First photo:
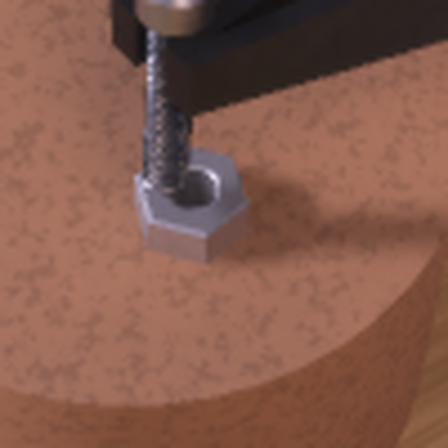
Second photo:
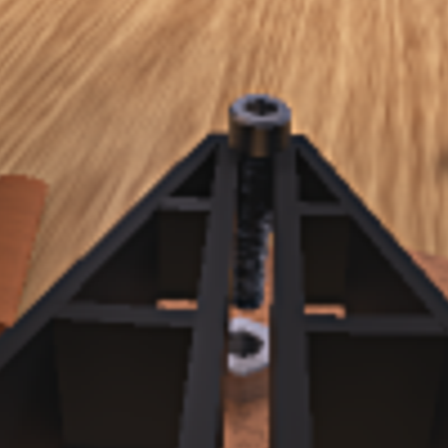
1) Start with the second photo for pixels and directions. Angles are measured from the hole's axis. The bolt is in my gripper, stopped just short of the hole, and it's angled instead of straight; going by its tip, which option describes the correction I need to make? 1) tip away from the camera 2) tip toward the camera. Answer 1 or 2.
2
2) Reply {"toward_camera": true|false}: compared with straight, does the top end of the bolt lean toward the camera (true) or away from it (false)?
{"toward_camera": true}
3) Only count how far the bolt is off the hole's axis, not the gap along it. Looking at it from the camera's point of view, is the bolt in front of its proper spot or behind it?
behind
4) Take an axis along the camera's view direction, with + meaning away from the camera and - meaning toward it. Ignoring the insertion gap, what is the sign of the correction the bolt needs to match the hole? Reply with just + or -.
-
